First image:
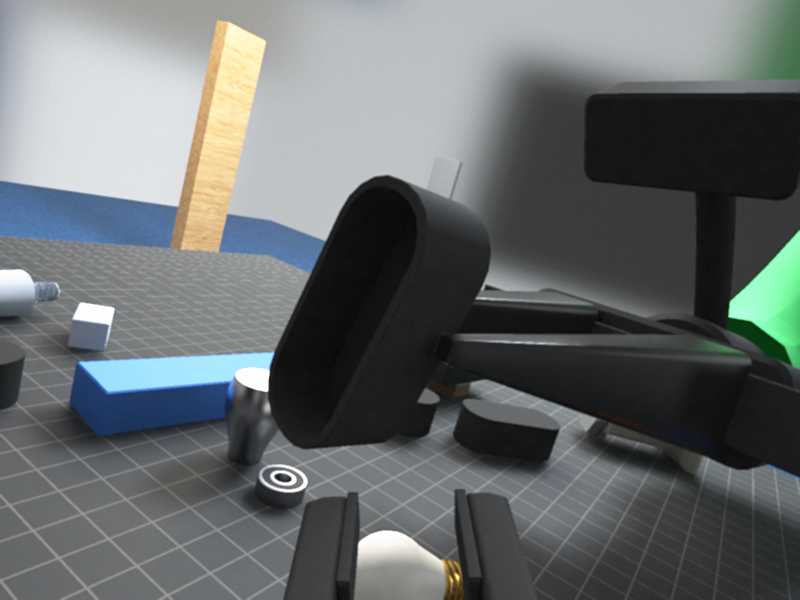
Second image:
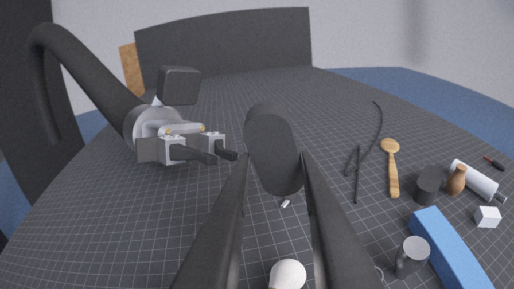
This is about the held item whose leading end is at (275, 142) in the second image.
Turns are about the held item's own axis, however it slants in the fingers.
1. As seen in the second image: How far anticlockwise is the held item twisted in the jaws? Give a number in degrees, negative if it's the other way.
+14
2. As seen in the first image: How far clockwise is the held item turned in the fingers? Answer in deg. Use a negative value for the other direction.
+14
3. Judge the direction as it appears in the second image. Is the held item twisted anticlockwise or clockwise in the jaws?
anticlockwise
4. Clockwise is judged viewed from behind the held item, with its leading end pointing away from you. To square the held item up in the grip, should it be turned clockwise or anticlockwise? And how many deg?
14 degrees clockwise
